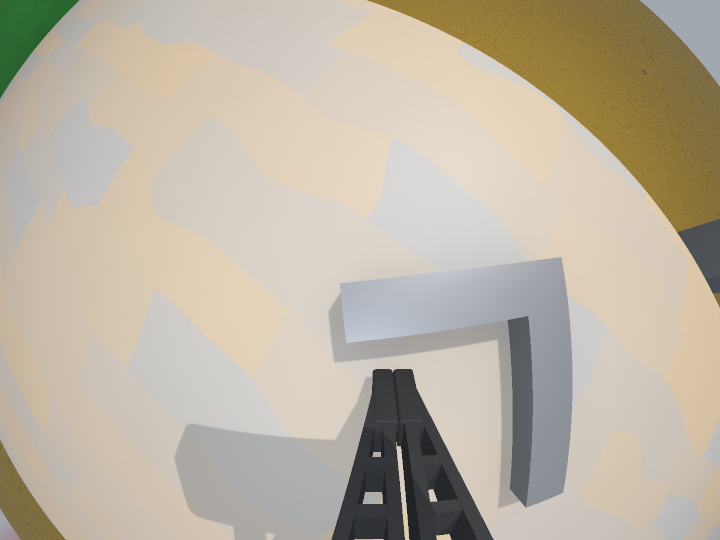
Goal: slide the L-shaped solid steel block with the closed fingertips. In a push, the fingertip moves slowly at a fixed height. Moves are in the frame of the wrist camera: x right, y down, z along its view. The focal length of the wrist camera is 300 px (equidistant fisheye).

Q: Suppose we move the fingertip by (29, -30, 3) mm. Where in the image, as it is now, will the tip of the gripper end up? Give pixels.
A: (467, 300)

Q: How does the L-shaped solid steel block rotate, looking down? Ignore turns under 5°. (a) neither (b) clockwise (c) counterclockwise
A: b
